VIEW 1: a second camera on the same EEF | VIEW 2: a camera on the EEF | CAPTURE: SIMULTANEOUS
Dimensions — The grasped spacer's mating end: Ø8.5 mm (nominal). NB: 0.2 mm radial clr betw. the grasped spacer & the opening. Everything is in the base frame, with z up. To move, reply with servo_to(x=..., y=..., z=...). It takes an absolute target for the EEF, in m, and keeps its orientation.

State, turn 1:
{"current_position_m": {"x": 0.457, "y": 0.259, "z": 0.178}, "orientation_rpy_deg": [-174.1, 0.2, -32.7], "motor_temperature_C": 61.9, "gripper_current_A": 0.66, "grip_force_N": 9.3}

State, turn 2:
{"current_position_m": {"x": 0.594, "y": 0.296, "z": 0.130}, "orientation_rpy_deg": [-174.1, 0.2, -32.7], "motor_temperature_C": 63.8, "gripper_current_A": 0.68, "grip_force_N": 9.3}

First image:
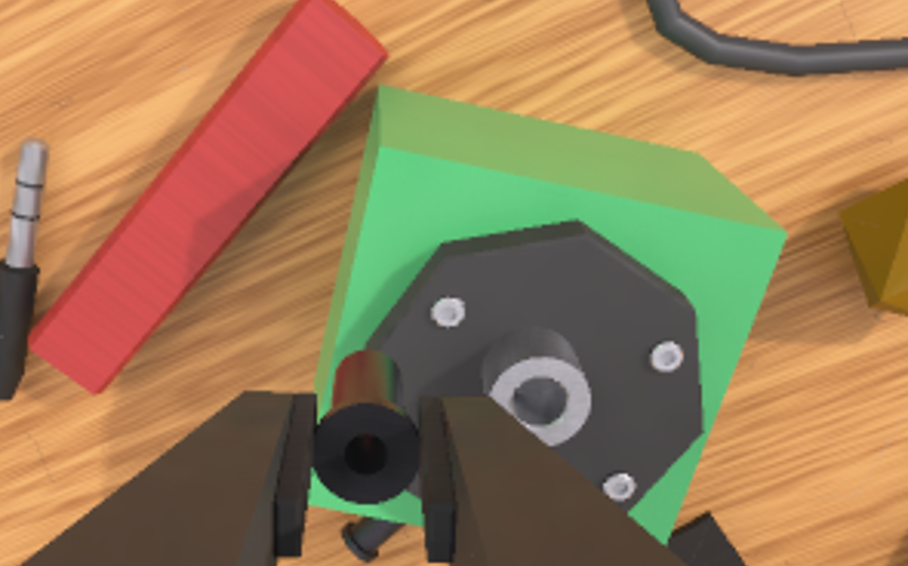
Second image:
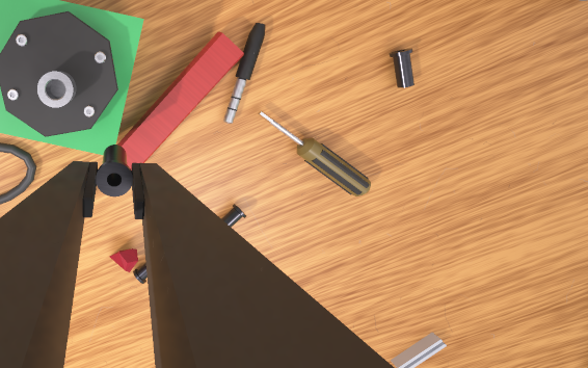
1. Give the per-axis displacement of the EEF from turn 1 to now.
{"x": 0.137, "y": 0.037, "z": -0.048}
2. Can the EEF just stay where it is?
servo_to(x=0.594, y=0.296, z=0.130)
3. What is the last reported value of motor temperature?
63.8 C
